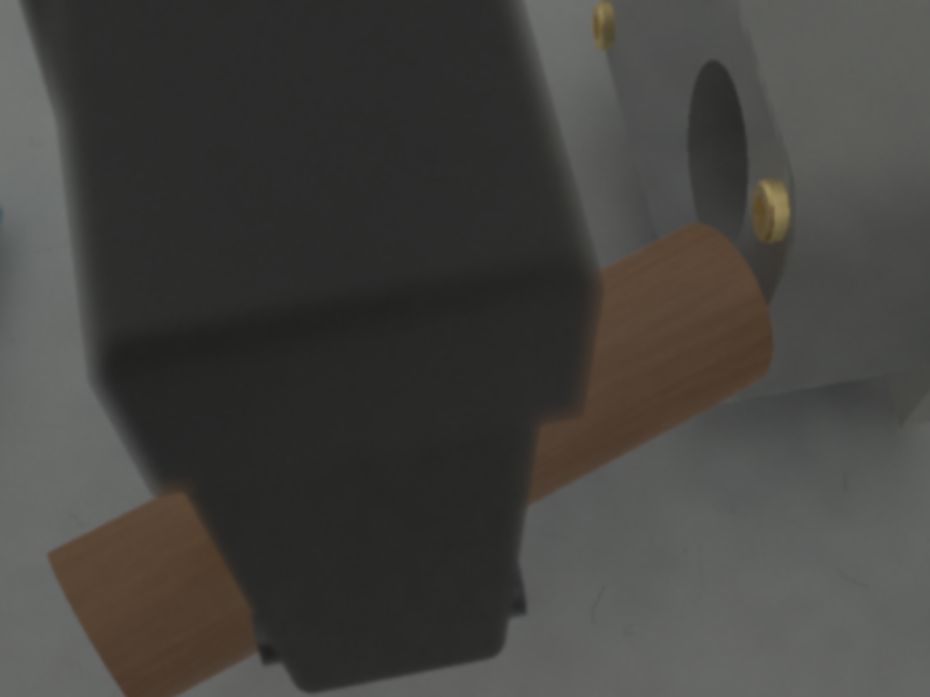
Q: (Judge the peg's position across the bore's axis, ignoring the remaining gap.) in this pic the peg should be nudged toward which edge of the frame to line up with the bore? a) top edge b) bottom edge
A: a
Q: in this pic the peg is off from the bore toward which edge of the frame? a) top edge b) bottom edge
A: b
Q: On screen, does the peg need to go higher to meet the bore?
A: Yes
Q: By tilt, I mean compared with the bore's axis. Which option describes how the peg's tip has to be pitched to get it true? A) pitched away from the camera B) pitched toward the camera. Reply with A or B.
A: B
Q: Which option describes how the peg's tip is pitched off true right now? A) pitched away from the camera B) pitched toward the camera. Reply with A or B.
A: A
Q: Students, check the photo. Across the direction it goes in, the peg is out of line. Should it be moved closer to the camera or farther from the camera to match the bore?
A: Farther
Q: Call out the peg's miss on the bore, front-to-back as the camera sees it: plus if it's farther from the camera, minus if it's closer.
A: -11 mm
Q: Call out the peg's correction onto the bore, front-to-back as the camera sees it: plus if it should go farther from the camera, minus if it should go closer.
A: +11 mm
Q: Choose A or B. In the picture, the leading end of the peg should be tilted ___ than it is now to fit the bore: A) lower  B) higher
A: A
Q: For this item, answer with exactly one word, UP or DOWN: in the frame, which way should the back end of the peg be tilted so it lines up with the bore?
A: UP
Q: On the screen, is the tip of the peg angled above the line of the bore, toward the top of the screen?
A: Yes
